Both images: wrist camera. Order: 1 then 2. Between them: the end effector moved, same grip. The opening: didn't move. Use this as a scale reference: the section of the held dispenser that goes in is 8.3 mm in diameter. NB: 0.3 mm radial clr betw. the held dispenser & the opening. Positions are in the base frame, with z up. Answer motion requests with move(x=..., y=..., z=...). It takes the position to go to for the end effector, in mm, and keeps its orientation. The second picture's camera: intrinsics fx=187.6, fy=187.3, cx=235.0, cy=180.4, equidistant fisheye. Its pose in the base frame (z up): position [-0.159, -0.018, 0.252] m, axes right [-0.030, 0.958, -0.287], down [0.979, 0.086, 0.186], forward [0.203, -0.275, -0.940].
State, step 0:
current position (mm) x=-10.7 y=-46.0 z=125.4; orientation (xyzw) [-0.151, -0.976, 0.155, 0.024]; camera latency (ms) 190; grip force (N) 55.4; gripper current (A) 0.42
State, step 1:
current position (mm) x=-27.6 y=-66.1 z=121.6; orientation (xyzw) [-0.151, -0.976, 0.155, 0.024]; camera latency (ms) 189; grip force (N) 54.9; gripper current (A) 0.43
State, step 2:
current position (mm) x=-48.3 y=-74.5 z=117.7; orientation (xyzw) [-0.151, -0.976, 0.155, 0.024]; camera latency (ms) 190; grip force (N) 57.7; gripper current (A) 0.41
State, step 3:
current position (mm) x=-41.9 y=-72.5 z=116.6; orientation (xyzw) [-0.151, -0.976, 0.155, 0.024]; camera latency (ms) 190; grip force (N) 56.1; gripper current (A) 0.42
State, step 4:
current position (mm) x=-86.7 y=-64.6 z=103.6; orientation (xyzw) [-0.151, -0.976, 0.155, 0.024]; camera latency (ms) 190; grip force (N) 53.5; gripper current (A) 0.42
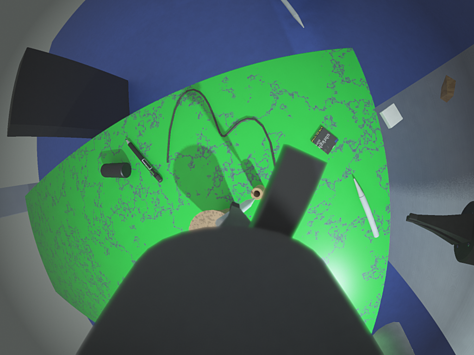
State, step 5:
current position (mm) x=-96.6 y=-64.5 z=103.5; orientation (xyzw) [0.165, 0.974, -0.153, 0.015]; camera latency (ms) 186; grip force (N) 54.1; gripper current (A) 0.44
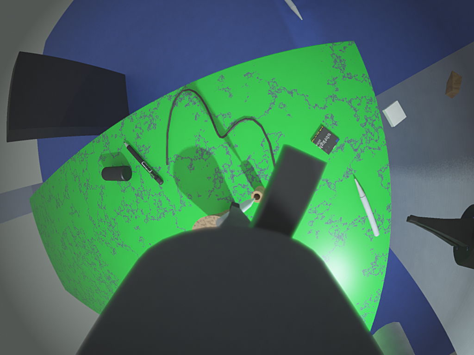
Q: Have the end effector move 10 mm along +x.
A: move(x=-86.6, y=-64.5, z=103.5)

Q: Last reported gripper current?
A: 0.44 A
